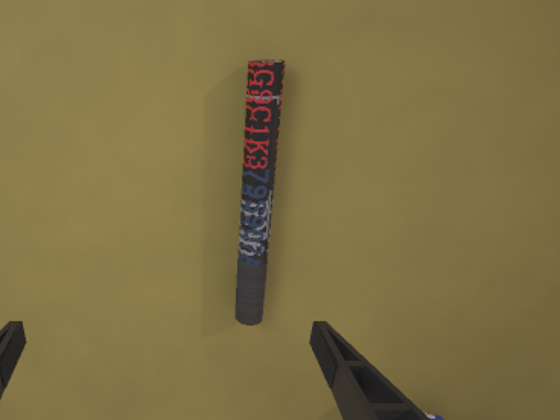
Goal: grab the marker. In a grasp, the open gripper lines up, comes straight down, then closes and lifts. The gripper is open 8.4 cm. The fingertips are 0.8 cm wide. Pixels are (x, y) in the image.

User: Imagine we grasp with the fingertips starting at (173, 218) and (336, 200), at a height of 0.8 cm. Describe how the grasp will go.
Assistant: It's held firmly, and lifts cleanly.
